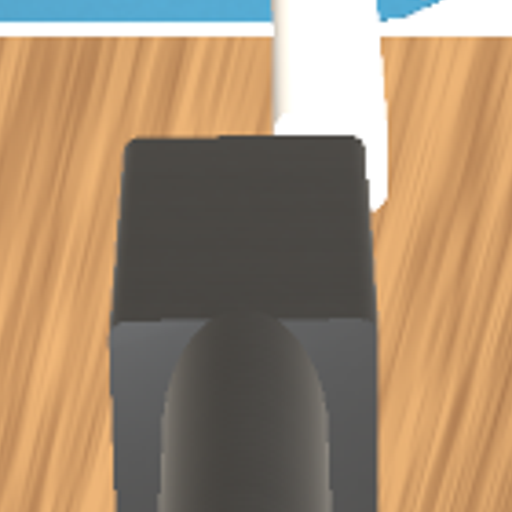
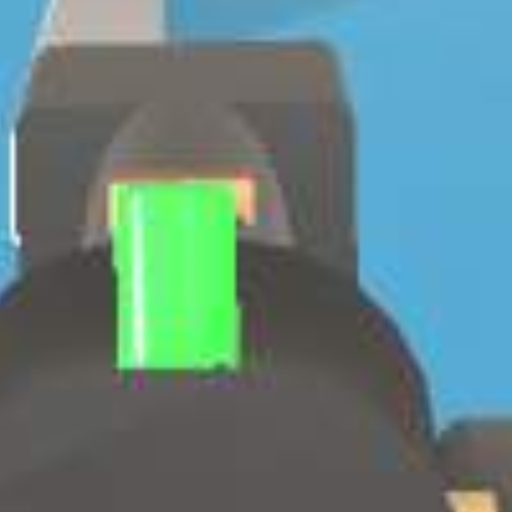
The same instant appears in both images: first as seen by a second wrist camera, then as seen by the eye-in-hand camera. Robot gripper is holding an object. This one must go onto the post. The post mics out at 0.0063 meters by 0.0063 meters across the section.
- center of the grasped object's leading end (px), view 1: [246, 240]
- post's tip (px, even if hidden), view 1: [330, 173]
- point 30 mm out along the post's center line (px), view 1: [344, 469]
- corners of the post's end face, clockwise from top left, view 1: [296, 143], [365, 143], [364, 203], [296, 203]
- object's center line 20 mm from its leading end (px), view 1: [245, 440]
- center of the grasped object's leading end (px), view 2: [188, 193]
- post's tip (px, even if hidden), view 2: [81, 189]
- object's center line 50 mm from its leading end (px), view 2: [185, 438]
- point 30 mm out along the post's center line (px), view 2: [61, 312]
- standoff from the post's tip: 6.3 mm
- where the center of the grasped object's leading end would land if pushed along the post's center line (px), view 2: [188, 171]
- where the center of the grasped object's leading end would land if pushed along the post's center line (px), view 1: [246, 185]
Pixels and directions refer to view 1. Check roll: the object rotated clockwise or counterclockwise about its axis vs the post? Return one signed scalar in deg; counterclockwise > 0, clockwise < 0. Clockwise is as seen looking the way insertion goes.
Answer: +1
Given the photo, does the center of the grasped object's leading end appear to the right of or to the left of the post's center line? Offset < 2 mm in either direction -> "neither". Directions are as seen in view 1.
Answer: left
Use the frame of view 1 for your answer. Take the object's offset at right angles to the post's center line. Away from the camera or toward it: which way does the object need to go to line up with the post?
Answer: toward
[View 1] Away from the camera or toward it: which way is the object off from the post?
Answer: away
